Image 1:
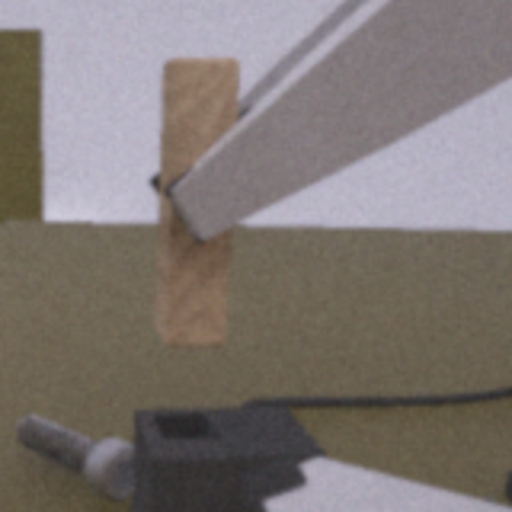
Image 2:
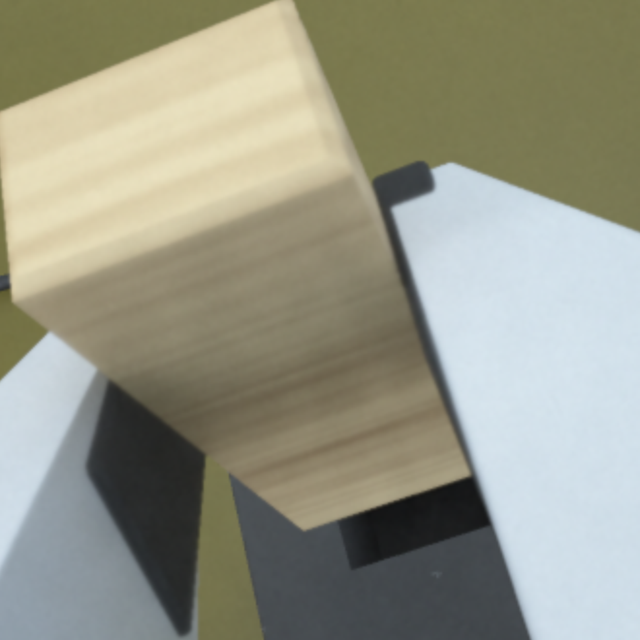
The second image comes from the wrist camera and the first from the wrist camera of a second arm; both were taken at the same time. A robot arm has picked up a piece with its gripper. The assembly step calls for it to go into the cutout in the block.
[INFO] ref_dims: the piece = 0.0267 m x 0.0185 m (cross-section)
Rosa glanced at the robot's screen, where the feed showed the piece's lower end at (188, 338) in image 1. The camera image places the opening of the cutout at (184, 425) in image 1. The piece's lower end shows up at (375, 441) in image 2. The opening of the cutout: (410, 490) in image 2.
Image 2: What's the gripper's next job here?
It's lined up and straight, so push it straight in.
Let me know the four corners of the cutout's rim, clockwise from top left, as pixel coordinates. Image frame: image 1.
(151, 414), (205, 413), (220, 438), (162, 439)
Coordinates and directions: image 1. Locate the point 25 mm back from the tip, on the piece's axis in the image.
(192, 259)
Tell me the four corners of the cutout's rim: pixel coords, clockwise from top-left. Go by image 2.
(321, 462), (467, 413), (506, 520), (351, 570)
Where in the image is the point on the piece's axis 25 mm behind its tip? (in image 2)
(334, 384)
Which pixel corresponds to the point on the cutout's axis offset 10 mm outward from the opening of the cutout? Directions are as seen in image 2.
(399, 475)
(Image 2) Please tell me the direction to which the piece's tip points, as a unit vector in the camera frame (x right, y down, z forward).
[0.29, 0.49, 0.82]
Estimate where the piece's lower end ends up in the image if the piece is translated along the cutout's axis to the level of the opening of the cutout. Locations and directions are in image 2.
(411, 490)
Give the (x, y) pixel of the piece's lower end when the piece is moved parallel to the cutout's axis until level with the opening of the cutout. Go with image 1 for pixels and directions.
(184, 425)
